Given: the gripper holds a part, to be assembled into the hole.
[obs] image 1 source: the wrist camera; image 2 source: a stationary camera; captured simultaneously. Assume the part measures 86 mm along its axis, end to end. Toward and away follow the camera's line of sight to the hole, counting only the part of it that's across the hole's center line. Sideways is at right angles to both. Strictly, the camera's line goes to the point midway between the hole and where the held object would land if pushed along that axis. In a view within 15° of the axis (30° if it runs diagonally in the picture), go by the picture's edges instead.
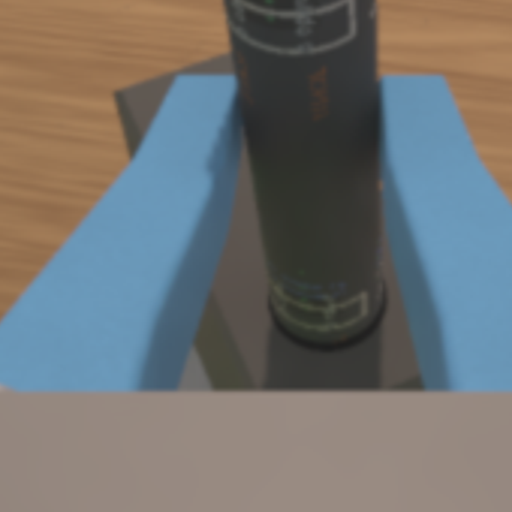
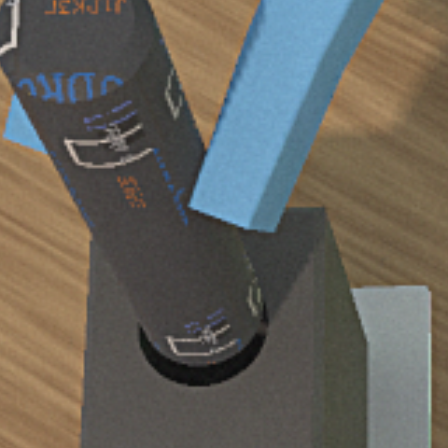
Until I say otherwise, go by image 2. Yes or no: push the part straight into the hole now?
No. Move the part 1.0 mm left and 0.8 mm toward the camera. Then slide it straight in.
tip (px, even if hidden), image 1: (327, 297)
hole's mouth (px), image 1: (327, 297)
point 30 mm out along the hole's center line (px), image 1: (323, 191)
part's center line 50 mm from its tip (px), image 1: (309, 97)
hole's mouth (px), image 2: (203, 326)
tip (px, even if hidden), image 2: (204, 314)
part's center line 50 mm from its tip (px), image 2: (136, 166)
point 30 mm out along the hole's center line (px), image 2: (161, 241)
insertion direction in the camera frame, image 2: [0.00, 0.35, 0.94]
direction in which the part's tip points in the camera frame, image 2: [-0.02, 0.33, 0.94]
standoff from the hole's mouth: 2.0 mm
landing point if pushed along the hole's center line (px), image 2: (206, 319)
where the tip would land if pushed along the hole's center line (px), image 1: (327, 304)
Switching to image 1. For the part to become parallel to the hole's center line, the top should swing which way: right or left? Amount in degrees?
right, 1°
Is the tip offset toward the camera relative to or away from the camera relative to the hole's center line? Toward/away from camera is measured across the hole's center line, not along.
toward
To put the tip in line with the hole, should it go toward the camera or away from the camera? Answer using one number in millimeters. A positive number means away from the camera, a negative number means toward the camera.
1.2
